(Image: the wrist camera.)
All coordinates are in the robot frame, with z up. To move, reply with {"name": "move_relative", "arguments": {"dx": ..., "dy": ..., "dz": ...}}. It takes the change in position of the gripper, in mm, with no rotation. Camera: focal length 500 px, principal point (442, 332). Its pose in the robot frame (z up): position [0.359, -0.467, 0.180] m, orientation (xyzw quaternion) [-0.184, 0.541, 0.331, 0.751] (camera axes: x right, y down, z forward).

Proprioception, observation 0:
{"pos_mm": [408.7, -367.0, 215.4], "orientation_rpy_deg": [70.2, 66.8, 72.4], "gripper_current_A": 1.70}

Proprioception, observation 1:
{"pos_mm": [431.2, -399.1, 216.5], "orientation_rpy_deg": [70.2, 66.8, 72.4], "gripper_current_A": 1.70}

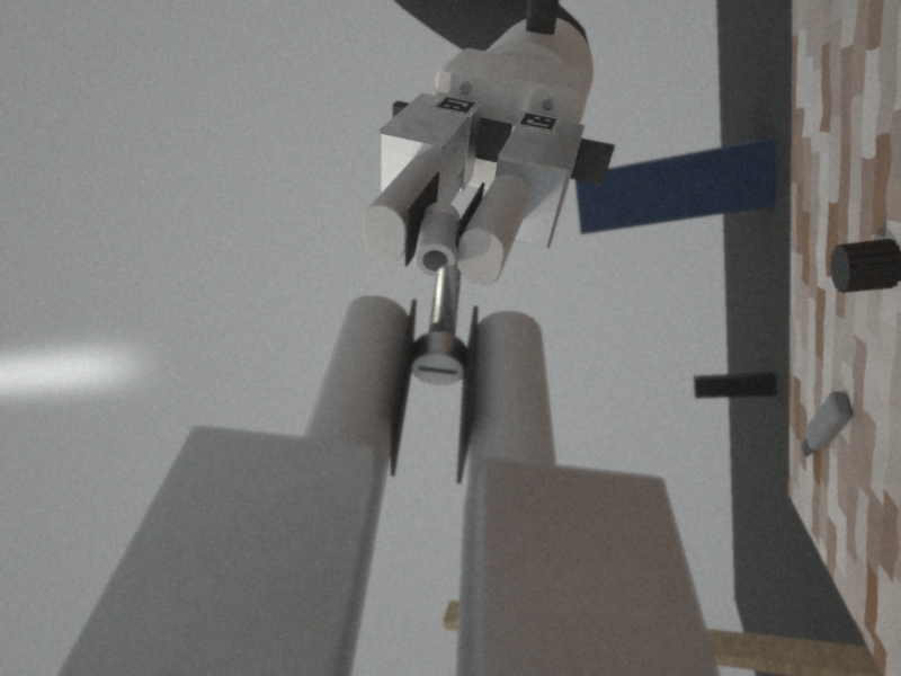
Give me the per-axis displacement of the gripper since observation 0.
[22.5, -32.1, 1.1]
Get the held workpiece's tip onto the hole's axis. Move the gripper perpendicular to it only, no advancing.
{"name": "move_relative", "arguments": {"dx": -1.1, "dy": 10.4, "dz": 8.8}}
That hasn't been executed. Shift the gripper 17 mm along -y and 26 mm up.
{"name": "move_relative", "arguments": {"dx": 0.0, "dy": -17.0, "dz": 26.0}}
